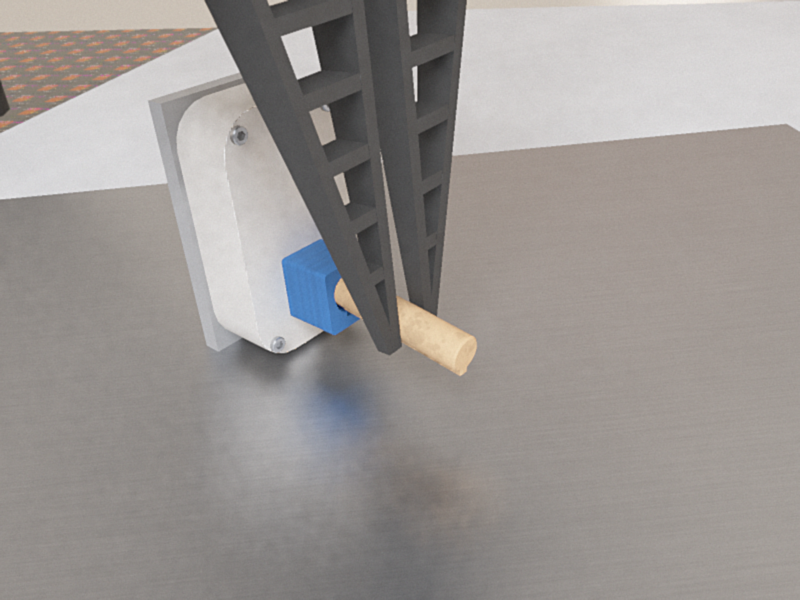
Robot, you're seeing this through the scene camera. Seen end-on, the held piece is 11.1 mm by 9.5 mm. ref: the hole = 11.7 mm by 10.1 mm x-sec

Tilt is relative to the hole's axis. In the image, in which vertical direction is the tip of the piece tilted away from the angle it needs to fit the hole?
Up
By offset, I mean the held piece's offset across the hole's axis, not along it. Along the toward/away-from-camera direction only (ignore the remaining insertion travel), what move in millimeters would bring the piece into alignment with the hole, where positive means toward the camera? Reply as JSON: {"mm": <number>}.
{"mm": -9}
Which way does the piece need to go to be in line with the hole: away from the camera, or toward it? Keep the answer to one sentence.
It needs to go away from the camera.
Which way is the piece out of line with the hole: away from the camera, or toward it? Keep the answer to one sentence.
It is out of line toward the camera.
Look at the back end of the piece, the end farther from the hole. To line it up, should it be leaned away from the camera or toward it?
Toward it
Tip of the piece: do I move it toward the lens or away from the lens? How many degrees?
Away from the lens, 4°
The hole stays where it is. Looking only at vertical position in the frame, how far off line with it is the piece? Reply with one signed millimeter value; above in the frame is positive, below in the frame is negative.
+1 mm
